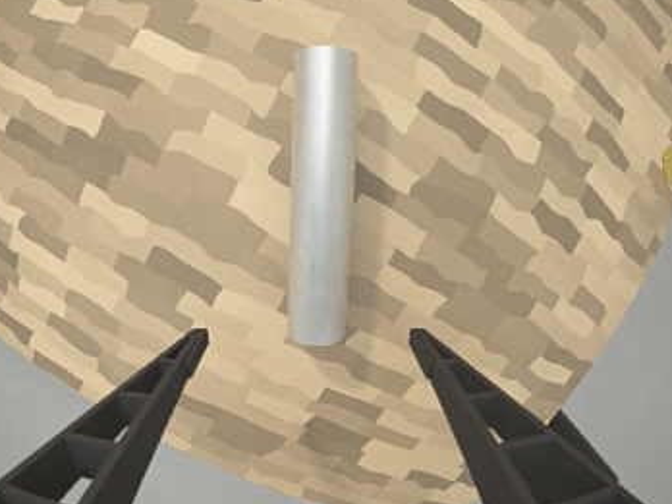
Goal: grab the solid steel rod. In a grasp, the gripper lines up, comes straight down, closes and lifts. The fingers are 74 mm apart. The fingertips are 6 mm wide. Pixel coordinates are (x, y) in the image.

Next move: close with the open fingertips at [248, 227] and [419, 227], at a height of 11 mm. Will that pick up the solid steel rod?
Yes
